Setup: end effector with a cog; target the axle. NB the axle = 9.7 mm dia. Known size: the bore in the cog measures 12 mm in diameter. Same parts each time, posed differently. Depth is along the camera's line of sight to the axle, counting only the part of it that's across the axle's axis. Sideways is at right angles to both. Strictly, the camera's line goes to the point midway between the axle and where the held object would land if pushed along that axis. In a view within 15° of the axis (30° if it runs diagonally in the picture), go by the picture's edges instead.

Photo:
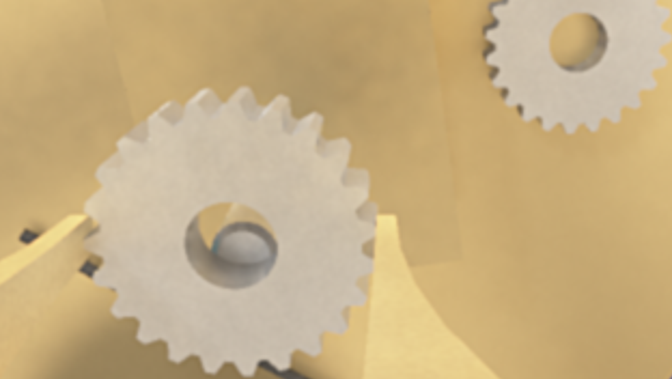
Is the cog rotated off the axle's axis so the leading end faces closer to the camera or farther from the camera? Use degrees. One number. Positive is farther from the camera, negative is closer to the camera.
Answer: 0.0
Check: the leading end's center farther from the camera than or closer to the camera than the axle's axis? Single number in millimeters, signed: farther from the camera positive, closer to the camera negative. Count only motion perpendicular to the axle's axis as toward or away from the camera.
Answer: -4
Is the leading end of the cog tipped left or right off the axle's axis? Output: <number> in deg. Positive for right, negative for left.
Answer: 0.0

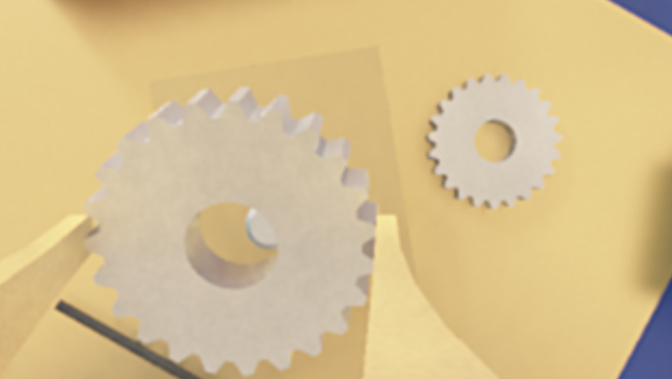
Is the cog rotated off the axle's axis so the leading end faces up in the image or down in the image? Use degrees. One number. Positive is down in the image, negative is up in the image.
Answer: -17.9
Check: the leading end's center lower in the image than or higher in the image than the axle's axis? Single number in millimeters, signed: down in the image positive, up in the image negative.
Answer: -2
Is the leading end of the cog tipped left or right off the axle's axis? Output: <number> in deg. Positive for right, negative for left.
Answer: 4.1

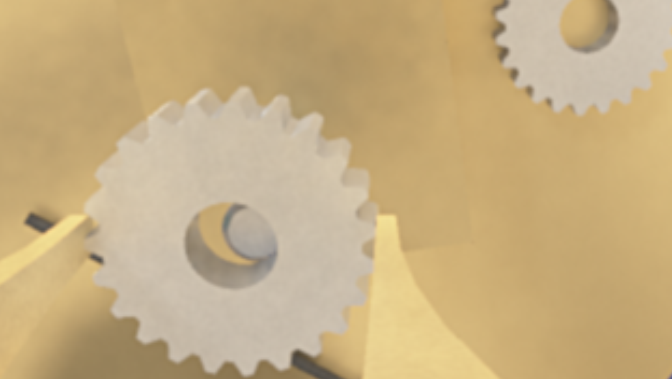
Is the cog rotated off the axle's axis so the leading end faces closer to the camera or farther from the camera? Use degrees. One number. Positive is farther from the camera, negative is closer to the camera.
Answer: 0.0
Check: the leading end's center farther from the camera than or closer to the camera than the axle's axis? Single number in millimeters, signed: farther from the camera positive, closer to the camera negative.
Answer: 0
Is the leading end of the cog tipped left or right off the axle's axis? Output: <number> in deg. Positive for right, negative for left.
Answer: 0.0
